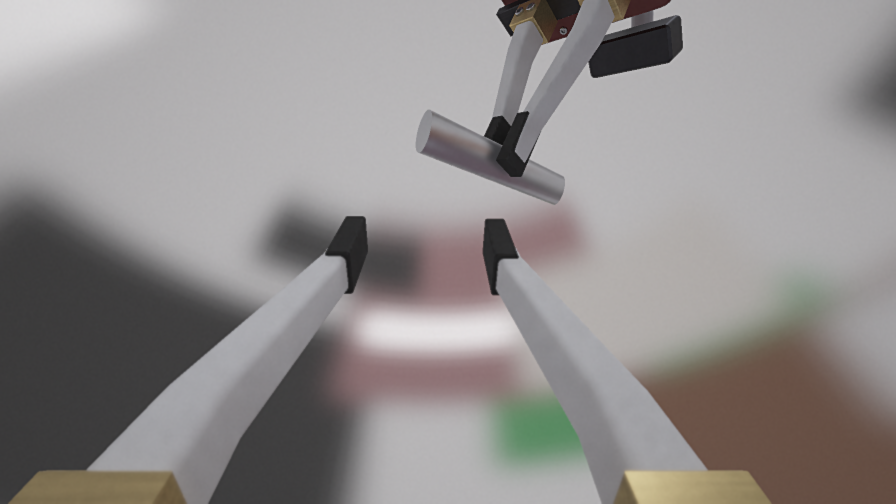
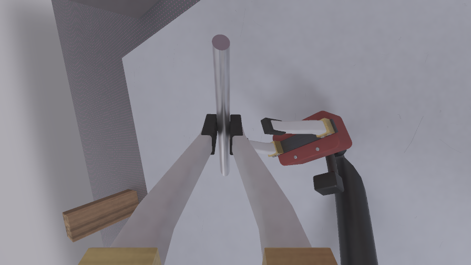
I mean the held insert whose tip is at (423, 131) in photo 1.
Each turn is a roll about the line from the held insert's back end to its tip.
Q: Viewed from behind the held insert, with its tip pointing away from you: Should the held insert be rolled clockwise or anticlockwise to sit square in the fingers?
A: clockwise
